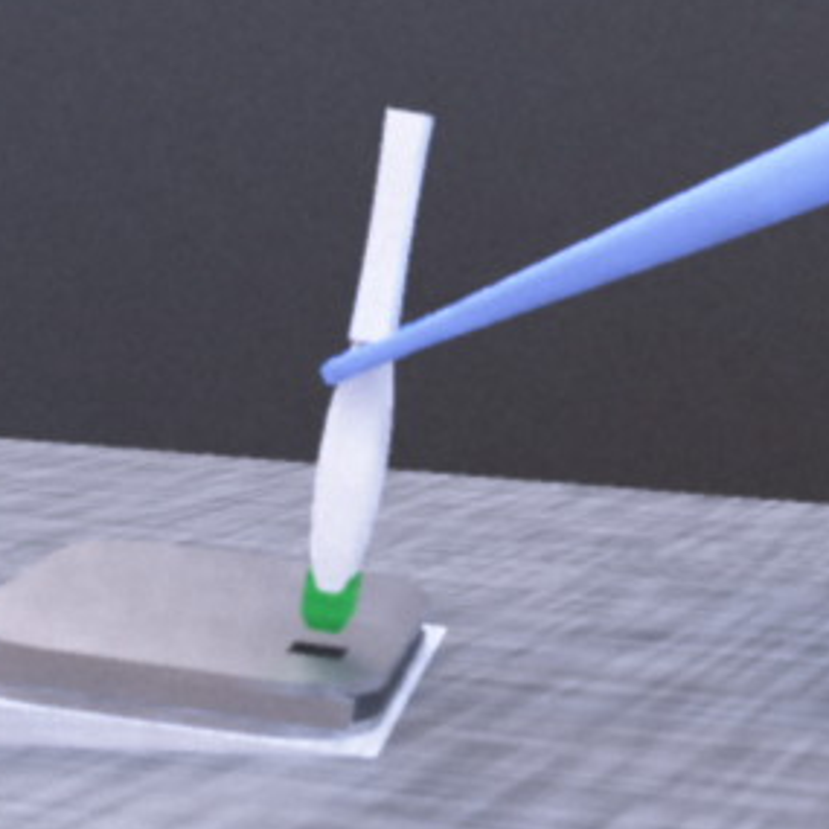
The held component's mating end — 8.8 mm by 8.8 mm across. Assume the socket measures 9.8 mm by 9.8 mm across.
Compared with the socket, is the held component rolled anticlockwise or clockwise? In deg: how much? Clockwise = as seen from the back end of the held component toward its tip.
Unclear from this view: probably between 10° clockwise and 18° anticlockwise. I'd look again from closer, or from another side.

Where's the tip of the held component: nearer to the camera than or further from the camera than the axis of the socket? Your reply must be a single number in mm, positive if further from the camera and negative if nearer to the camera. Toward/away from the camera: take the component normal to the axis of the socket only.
2.2

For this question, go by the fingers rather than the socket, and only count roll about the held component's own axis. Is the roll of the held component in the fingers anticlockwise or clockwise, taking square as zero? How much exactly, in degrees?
Can't tell exactly from this view: somewhere between 14° clockwise and 14° anticlockwise. A closer look or another angle would help.
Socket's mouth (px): (317, 650)
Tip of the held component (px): (325, 629)
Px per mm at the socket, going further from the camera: 1.3
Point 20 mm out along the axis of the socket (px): (332, 538)
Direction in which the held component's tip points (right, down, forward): [-0.16, 0.99, -0.01]
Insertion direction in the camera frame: [-0.14, 0.99, 0.02]

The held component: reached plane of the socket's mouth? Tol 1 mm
No
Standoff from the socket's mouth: 3.3 mm
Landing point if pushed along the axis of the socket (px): (322, 647)
